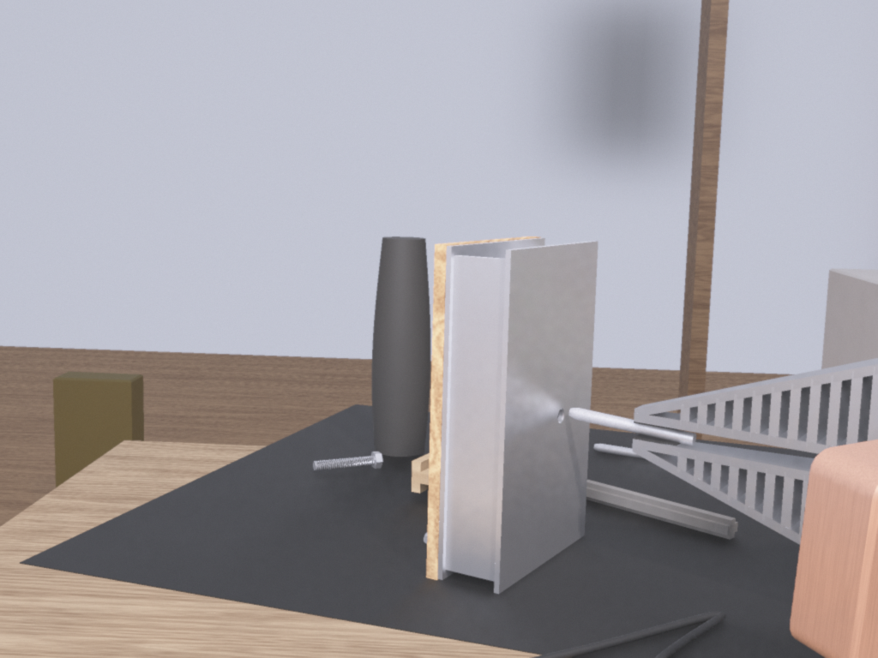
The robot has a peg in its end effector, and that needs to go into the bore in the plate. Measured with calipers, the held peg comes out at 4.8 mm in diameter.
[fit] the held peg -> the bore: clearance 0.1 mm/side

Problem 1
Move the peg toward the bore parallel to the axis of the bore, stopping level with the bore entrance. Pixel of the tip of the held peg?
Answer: (565, 411)
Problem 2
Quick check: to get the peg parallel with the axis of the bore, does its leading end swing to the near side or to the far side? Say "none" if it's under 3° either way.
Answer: none
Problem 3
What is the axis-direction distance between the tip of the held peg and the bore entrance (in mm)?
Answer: 2.4 mm
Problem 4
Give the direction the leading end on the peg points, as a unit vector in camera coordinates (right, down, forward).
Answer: [-0.86, -0.17, 0.49]
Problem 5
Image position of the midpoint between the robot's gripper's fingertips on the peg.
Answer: (637, 428)
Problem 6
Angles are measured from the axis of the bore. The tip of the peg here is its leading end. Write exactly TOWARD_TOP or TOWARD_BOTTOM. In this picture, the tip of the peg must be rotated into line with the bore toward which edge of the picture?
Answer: TOWARD_BOTTOM
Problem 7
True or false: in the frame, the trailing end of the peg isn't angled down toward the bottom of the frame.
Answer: False
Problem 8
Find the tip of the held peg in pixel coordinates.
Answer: (570, 412)
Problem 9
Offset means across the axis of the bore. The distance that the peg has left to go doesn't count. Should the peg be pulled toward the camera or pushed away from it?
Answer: pulled
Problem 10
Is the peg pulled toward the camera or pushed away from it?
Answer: pushed
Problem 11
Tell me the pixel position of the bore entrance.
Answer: (561, 415)
